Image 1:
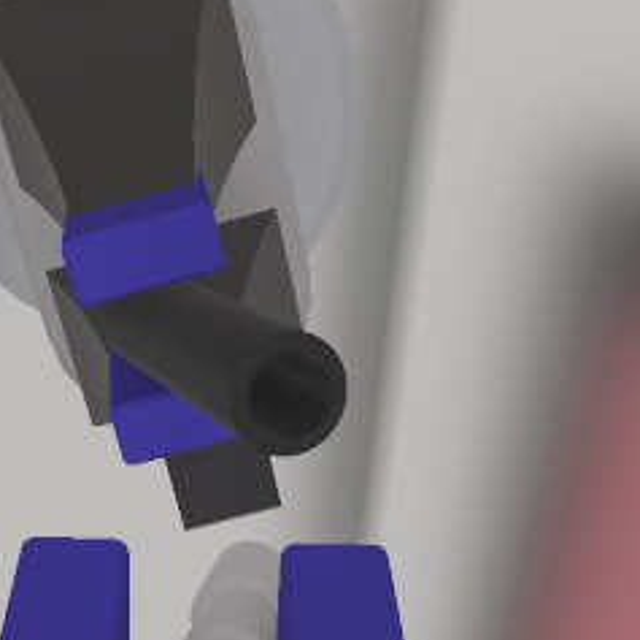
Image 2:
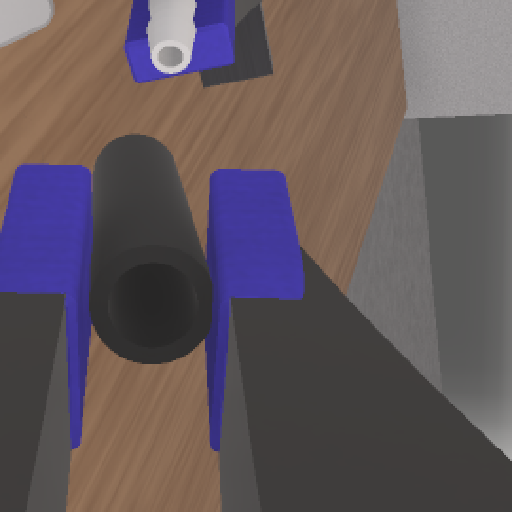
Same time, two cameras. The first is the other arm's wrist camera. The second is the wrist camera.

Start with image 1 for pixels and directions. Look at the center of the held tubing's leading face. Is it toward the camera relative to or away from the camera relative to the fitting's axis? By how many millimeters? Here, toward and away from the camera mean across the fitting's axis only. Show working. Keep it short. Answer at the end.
Image 1: leading end at (290, 395), fitting at (251, 574)
Image 2: leading end at (135, 175), fitting at (170, 56)
Let g be the gap along the axis, d the offset away from image 1's camera, and s the offset to the right in image 1
s ≈ -0.3 mm
In image 1 it looks 13.1 mm out along the axis: 0.49 g - 0.87 d = 13.1
In image 2 it looks -3.4 mm across the axis (right is positive): 0.9 d + 0.44 s = -3.4
Solving: g = 20.3 mm, d = -3.6 mm
Answer: Toward, 3.6 mm
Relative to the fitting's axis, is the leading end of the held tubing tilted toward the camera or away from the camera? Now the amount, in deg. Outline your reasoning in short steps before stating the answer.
Leading end at (290, 395)
30 mm back along its center line: (175, 331)
If it were straight, that would be at (323, 267)
The difference has a component of 85.6 px away from the camera
At about 11.05 px/mm, that's 85.6 / 11.05 = 7.7 mm
Its rear end leans asin(7.7 / 30) = 15° that way, so its leading end points toward the camera
Answer: Toward, 15°
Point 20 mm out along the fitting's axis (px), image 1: (283, 444)
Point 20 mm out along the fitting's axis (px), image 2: (167, 165)
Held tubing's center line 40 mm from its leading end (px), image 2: (152, 301)
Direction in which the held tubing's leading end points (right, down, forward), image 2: [-0.07, -0.37, 0.93]
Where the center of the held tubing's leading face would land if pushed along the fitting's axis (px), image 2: (142, 64)
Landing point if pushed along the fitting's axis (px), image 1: (258, 522)
